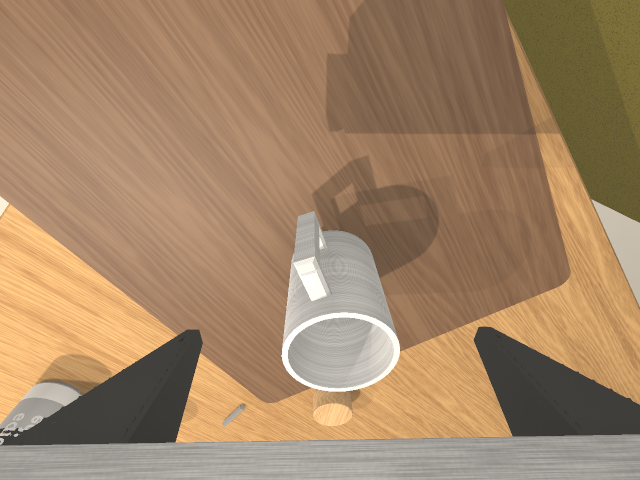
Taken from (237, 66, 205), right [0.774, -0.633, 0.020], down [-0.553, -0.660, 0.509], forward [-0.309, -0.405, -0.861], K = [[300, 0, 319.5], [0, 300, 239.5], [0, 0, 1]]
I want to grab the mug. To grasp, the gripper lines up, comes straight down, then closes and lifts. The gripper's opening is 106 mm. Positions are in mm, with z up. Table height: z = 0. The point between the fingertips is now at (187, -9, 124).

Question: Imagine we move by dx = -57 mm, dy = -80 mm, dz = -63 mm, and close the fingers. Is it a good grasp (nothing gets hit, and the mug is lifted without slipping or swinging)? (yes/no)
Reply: no

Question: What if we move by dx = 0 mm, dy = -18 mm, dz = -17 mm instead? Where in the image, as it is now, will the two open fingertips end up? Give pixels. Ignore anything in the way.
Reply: (244, 327) and (474, 324)

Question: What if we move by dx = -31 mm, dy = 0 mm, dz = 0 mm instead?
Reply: (152, 370) and (407, 367)

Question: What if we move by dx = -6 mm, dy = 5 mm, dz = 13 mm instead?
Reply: (165, 365) and (470, 362)

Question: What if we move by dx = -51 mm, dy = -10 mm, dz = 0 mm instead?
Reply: (144, 400) and (380, 397)
